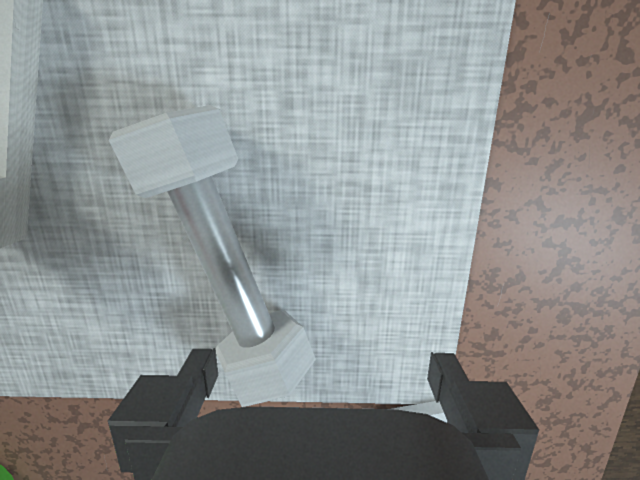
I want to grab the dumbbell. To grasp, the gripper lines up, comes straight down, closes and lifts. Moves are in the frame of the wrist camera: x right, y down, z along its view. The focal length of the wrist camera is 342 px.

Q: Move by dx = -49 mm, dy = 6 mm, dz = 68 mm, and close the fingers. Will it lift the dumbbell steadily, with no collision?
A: No.

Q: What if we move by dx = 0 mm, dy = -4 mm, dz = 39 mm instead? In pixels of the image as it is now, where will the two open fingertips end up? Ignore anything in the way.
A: (237, 330) and (407, 333)

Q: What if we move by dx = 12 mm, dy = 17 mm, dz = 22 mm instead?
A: (251, 379) and (437, 382)
